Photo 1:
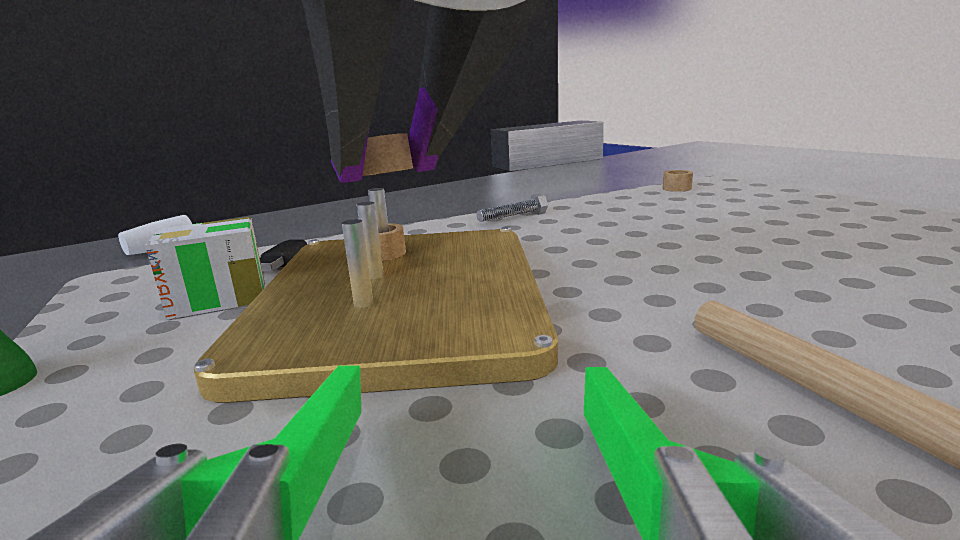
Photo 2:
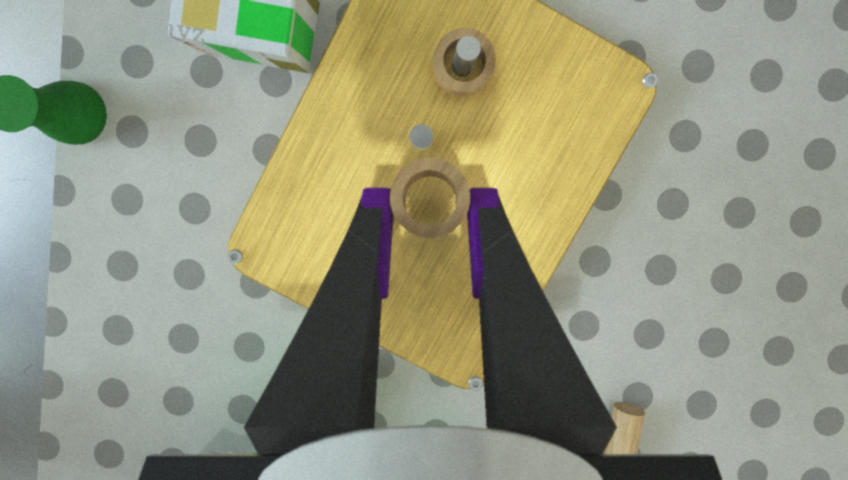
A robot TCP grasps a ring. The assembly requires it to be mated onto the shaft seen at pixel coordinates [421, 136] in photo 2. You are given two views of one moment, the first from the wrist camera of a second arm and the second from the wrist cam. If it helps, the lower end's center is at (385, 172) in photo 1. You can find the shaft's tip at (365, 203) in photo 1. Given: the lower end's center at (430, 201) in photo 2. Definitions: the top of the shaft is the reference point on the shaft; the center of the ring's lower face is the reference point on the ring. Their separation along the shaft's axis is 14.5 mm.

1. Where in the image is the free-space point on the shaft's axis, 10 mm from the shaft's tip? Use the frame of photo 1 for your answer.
(362, 179)
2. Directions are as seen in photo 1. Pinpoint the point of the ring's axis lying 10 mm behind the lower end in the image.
(380, 145)
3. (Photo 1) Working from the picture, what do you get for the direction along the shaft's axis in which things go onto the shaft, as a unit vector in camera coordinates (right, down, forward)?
[0.06, 0.94, 0.34]
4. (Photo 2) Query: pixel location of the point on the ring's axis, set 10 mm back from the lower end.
(430, 198)
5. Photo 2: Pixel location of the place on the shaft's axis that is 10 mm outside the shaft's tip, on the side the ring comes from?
(420, 134)
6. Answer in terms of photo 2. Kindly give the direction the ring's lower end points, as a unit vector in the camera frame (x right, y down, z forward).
[0.01, 0.05, 1.00]
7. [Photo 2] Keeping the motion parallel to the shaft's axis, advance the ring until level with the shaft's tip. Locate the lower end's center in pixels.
(430, 198)
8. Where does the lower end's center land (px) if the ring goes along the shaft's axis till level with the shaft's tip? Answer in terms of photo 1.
(389, 210)
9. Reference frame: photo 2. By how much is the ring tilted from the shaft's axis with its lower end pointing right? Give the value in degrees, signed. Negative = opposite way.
1
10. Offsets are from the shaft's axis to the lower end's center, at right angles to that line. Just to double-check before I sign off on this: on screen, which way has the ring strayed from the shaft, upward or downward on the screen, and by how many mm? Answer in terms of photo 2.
Downward, 19 mm
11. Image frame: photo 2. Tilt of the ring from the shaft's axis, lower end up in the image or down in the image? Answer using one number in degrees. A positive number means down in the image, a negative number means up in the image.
9
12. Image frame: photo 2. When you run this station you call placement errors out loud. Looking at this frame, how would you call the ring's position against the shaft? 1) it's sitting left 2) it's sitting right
2
